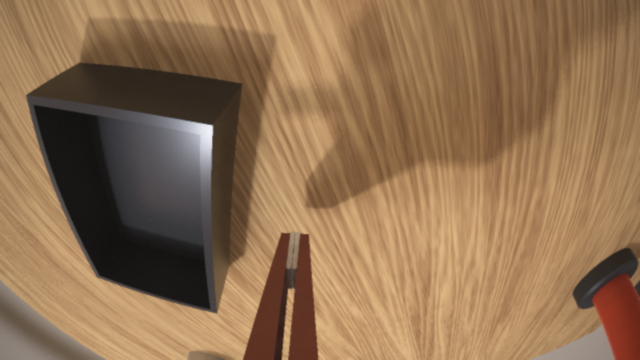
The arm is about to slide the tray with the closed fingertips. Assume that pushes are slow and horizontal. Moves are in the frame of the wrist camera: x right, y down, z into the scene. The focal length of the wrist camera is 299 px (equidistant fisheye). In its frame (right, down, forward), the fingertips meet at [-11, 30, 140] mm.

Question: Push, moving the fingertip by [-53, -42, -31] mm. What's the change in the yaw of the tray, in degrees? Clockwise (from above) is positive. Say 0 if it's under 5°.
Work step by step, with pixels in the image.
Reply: The push goes from [295, 243] to [161, 150].
In the image, it goes mostly left.
The center of mass is at [147, 197]. Projected to the push's height, it's at [140, 209].
The push's line passes above the center of mass.
Pushing left, above the center of mass, turns it counterclockwise.
Answer: -27
